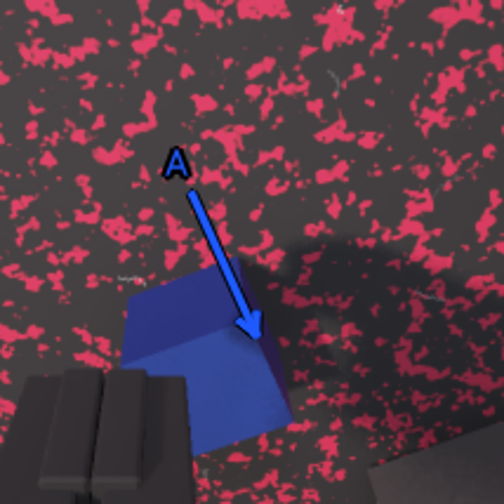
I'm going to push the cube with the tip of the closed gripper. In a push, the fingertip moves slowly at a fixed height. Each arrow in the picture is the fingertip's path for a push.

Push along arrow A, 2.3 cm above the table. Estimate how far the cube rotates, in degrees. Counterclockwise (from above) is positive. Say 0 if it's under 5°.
-37

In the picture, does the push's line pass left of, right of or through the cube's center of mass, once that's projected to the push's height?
Right of it

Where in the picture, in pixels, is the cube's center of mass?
[206, 356]

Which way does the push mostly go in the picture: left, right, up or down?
down

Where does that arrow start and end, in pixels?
From [191, 193] to [255, 334]
